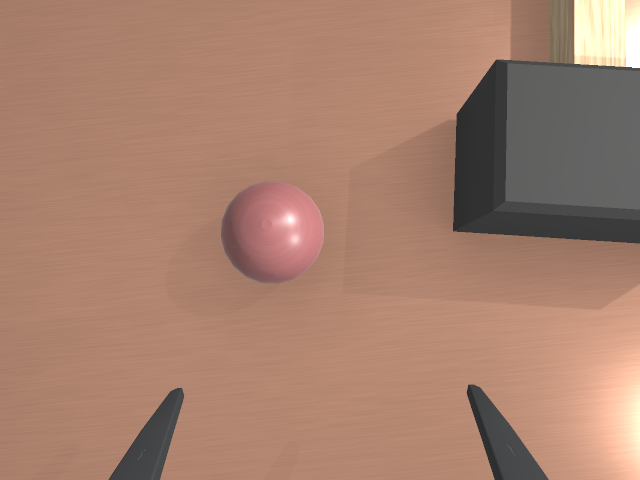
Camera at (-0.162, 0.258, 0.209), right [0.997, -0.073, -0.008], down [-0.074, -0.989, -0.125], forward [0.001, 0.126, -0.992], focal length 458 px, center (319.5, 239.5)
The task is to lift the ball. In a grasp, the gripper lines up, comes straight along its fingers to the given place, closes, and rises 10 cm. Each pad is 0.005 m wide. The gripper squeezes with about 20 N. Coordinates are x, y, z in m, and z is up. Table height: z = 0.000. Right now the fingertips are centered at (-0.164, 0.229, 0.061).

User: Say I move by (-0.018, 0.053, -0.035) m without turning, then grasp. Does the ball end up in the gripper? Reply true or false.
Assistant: true
